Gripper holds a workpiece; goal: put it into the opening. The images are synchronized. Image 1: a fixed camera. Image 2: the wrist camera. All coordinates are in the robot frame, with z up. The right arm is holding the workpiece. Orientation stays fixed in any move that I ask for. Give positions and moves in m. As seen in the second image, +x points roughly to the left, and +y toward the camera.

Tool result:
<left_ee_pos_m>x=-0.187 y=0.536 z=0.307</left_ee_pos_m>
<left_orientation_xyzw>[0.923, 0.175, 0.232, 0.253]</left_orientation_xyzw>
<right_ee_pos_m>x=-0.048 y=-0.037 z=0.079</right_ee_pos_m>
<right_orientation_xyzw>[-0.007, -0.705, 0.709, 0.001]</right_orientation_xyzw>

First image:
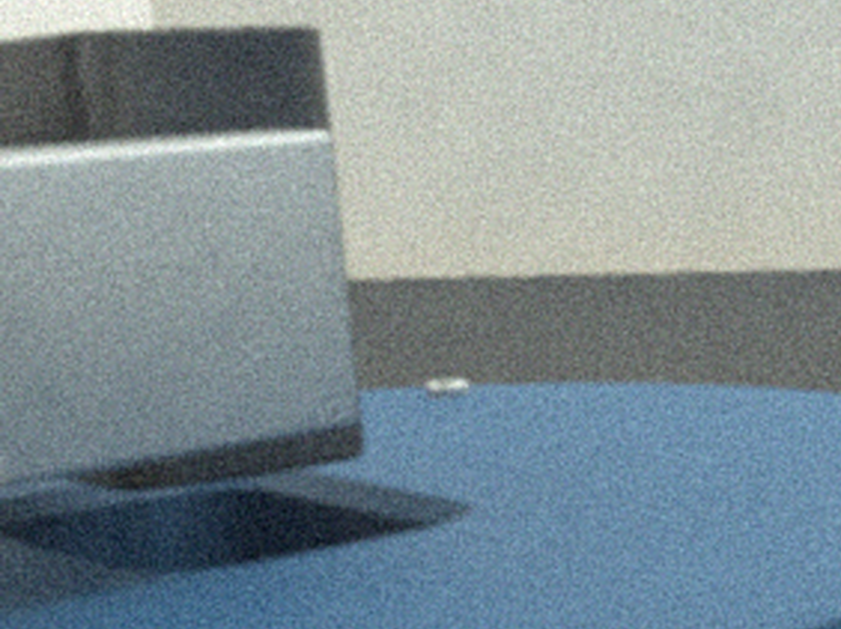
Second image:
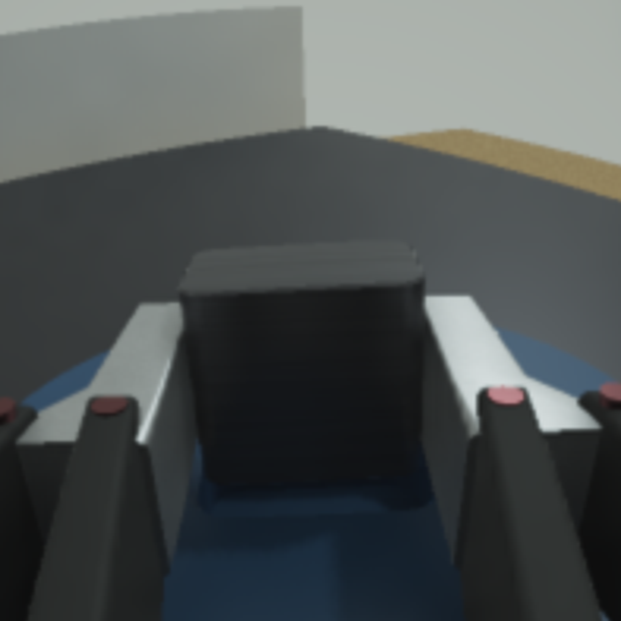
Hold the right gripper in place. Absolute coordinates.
x=-0.048 y=-0.037 z=0.079

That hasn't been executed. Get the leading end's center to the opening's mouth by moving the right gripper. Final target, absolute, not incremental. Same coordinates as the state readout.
x=-0.049 y=-0.040 z=0.074
